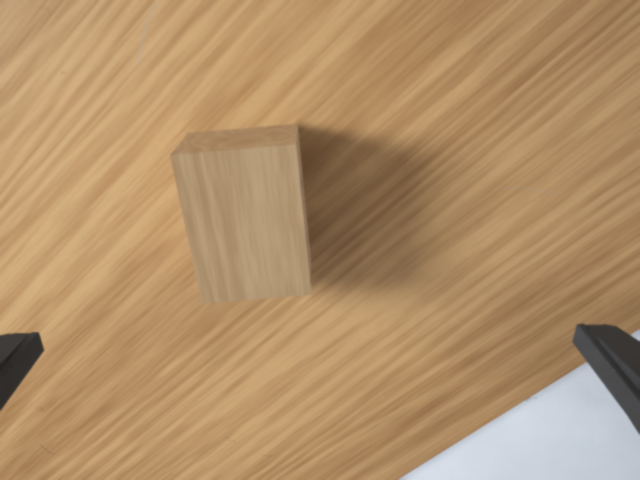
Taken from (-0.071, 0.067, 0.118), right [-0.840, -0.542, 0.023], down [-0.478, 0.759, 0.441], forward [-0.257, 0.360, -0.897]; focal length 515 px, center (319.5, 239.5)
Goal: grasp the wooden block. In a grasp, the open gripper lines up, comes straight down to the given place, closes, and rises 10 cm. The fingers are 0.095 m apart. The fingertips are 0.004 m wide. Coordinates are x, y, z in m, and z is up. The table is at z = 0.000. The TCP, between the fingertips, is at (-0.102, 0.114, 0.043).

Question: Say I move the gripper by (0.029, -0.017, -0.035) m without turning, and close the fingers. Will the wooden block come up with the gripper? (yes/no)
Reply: no
